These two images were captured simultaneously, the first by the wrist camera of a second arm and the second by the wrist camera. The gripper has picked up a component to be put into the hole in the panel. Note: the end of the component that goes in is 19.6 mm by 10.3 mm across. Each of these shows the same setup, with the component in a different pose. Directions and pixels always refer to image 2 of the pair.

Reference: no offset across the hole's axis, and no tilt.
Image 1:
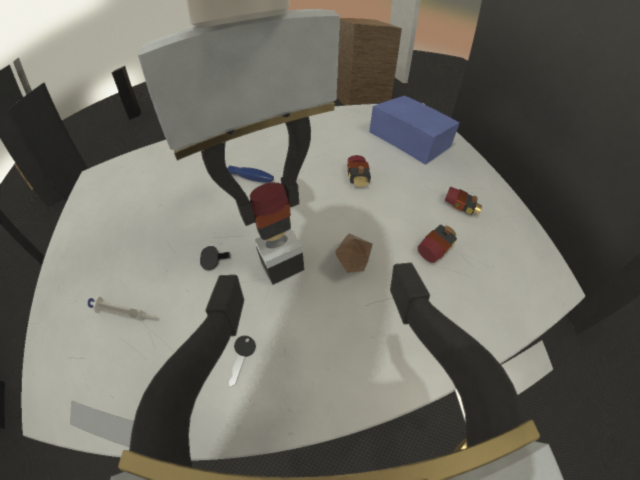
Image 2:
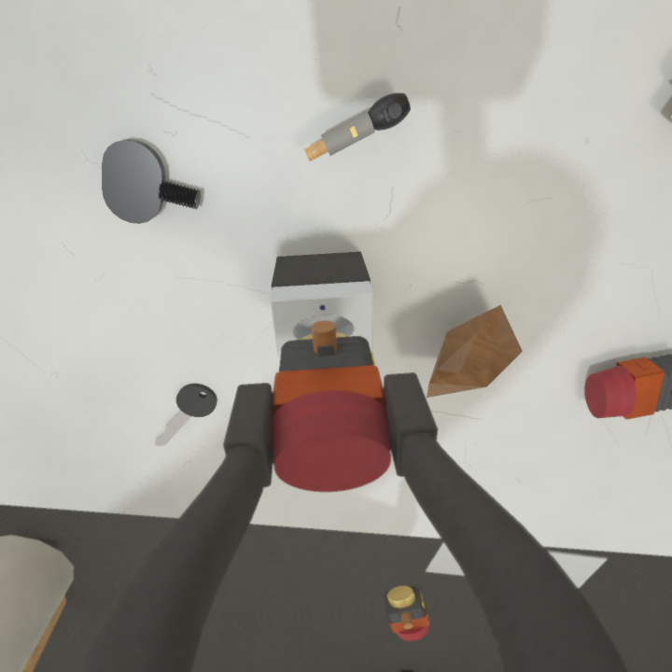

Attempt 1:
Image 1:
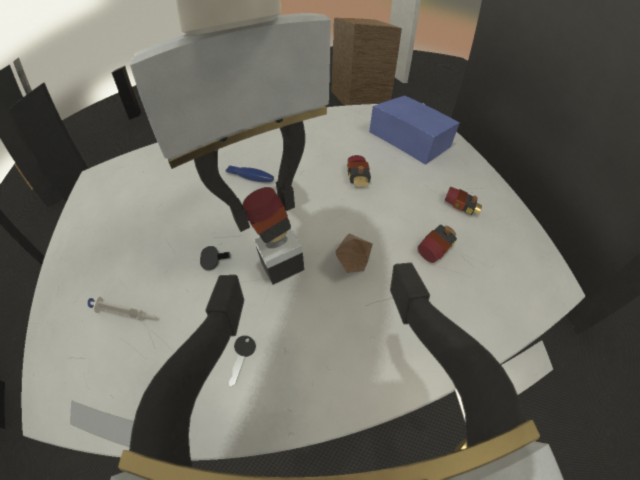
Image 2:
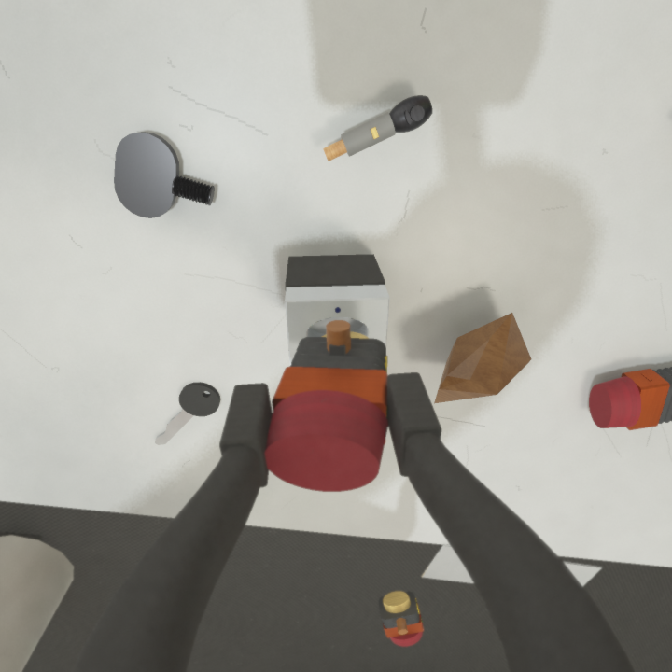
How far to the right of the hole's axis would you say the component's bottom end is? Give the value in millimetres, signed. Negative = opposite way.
+2.1

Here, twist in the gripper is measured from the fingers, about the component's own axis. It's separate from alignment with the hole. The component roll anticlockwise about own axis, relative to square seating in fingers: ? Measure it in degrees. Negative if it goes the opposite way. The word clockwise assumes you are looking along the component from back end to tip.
0

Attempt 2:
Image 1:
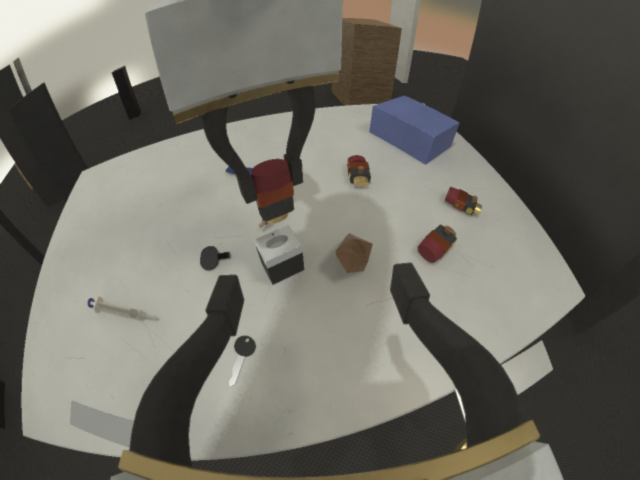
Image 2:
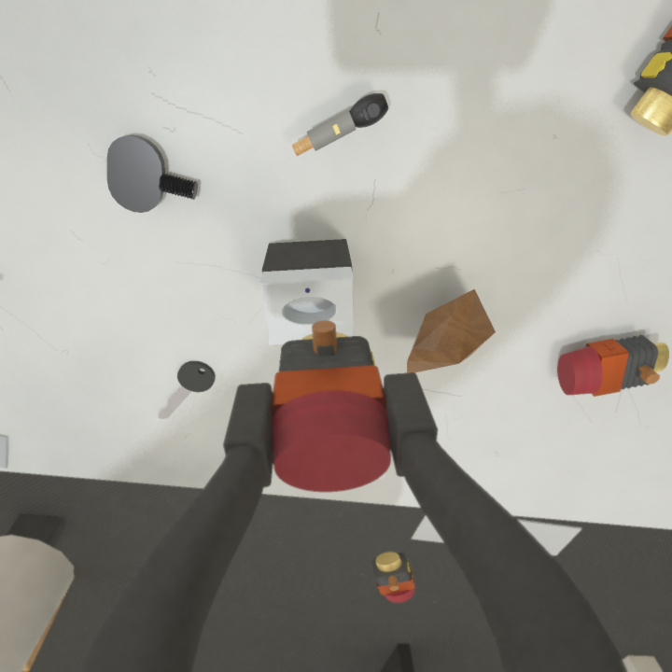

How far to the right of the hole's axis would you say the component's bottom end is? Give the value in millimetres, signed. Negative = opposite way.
+5.4

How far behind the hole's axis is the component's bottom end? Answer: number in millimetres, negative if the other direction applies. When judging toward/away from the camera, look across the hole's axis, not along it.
-2.2

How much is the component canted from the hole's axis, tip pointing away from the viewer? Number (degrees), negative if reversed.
+2

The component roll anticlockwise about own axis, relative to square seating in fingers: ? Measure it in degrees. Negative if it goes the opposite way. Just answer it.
0

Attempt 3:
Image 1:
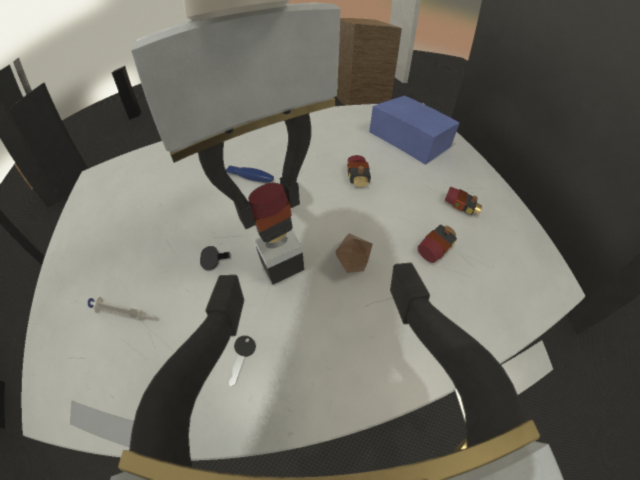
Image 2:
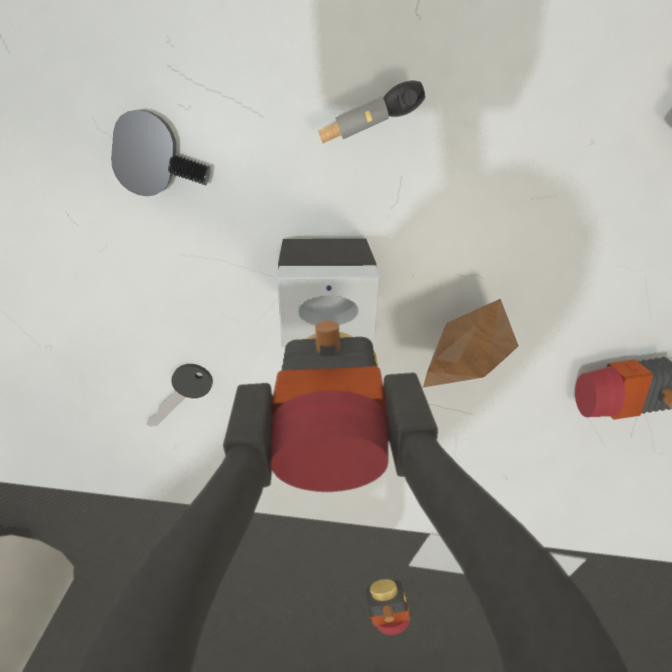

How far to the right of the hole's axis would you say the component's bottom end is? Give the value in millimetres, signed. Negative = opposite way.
-0.7

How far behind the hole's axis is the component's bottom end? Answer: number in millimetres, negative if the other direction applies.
+5.4

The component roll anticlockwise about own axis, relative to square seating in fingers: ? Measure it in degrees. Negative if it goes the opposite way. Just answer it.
0

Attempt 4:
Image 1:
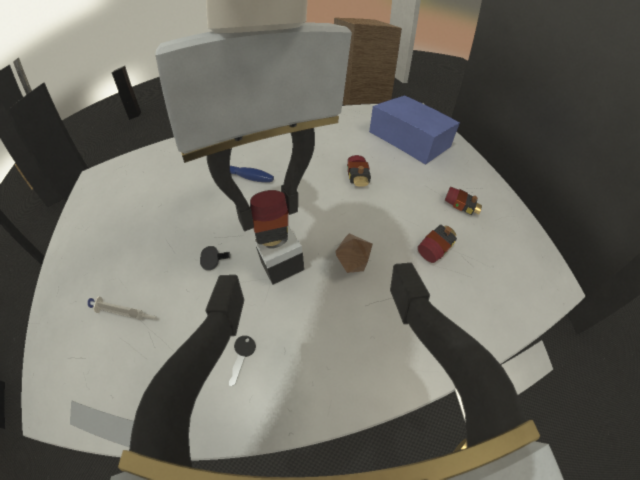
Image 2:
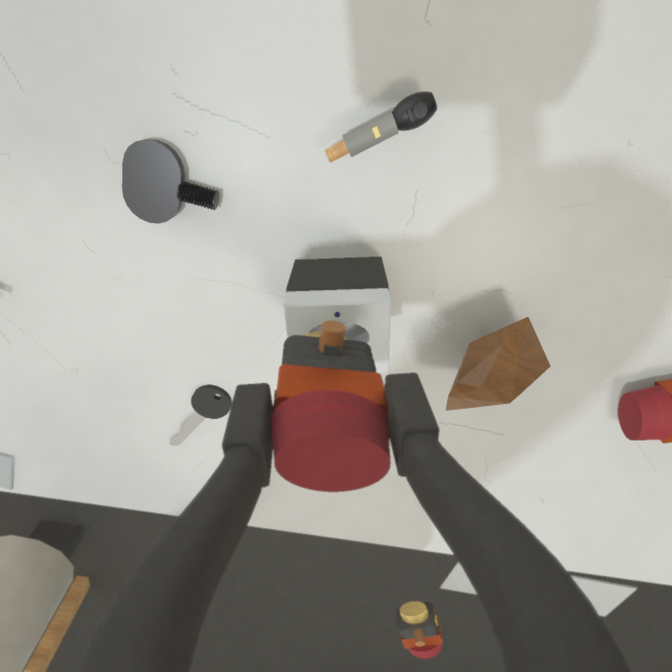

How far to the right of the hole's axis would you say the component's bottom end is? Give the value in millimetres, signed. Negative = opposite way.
-4.4

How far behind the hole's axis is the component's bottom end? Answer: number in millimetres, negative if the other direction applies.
+0.6

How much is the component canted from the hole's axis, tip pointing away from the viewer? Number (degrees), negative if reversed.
0

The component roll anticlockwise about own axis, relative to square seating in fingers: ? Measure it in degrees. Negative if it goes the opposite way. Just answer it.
-11

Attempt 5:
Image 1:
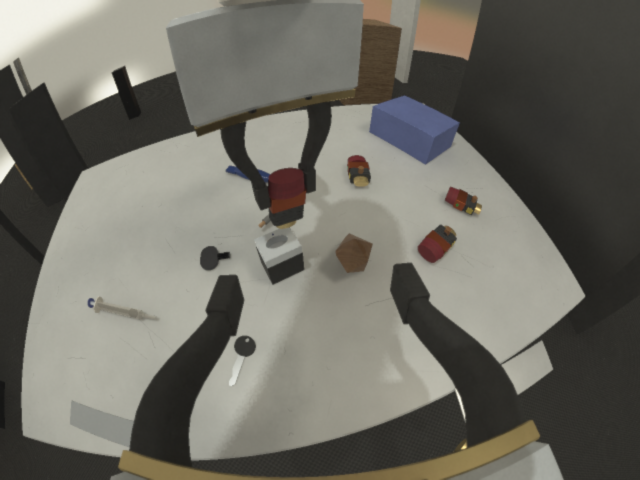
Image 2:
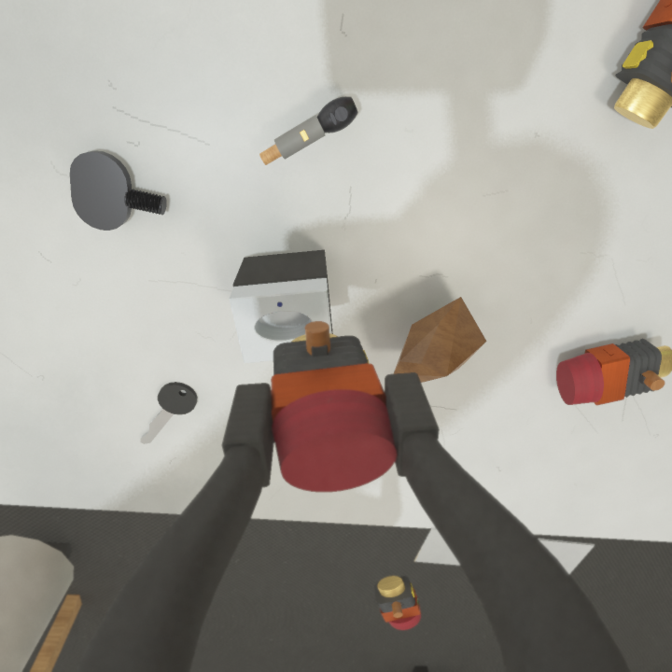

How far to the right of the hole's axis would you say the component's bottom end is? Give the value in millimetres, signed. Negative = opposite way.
+11.5

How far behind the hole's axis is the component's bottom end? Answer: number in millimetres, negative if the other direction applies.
-2.7

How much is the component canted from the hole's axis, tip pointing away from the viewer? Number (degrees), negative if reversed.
+1

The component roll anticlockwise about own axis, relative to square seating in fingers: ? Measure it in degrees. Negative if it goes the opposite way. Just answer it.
0
